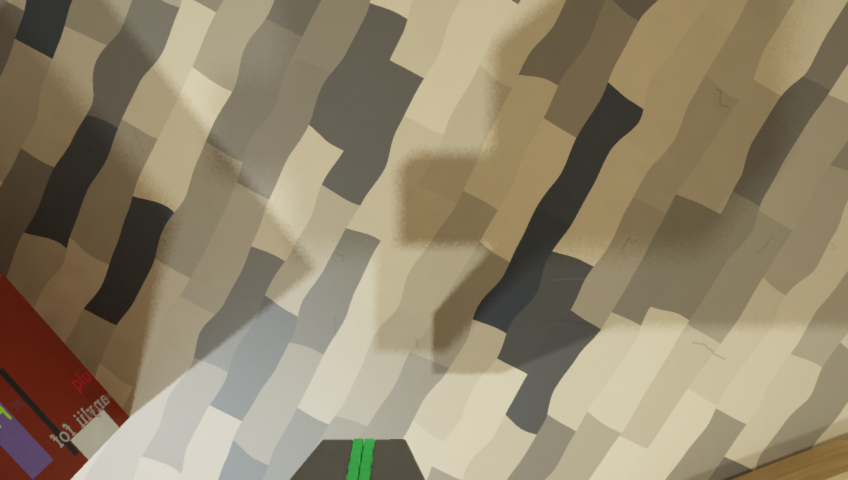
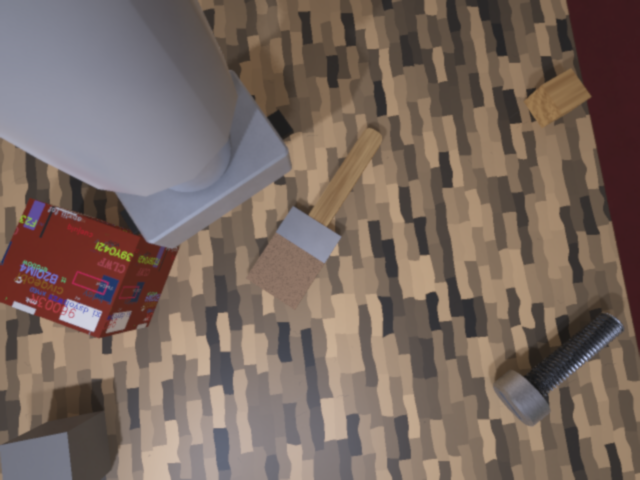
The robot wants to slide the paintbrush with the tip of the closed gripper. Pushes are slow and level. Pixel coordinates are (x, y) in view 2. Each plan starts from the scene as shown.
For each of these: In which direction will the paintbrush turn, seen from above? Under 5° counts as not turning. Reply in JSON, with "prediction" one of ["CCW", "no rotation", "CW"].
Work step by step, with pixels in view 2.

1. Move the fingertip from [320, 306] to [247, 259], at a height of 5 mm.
Center of mass: [314, 227]
Looking along the push, its line passes 53 mm left of the center of mass.
Pushing on the left turns it clockwise.
Answer: {"prediction": "CW"}

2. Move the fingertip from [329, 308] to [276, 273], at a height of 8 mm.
Center of mass: [314, 227]
Looking along the push, its line passes 50 mm left of the center of mass.
Pushing on the left turns it clockwise.
Answer: {"prediction": "CW"}
